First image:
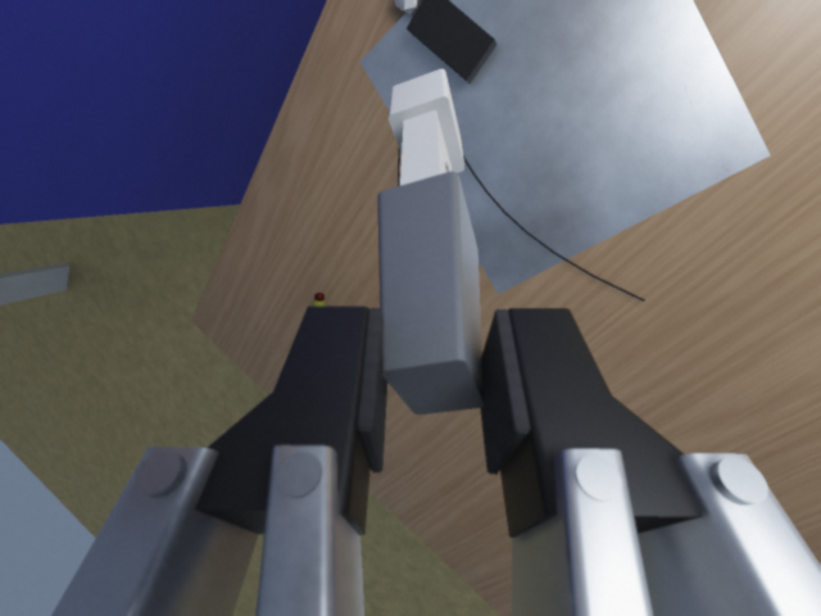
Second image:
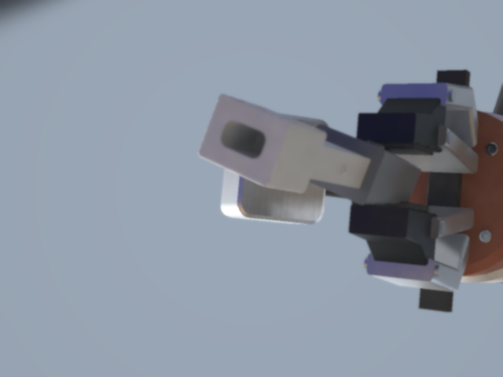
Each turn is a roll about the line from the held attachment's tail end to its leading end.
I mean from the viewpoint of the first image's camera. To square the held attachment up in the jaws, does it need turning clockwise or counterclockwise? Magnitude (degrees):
19° clockwise
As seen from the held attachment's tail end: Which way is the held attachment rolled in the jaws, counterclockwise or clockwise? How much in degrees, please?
19° counterclockwise
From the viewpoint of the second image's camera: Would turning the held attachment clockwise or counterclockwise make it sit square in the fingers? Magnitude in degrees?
19° counterclockwise
